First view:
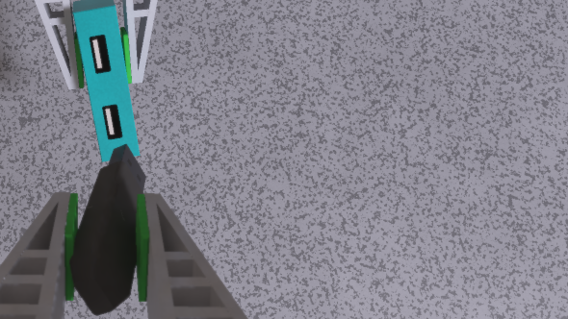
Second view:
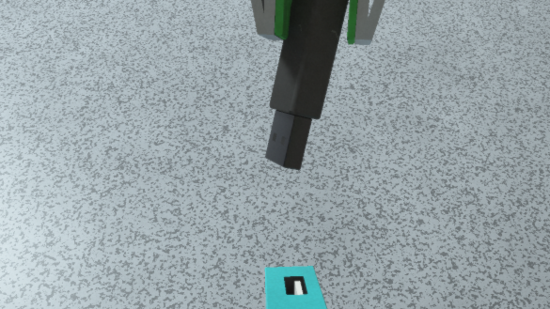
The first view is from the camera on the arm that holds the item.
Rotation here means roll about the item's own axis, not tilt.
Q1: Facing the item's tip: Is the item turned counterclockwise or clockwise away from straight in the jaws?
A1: Clockwise
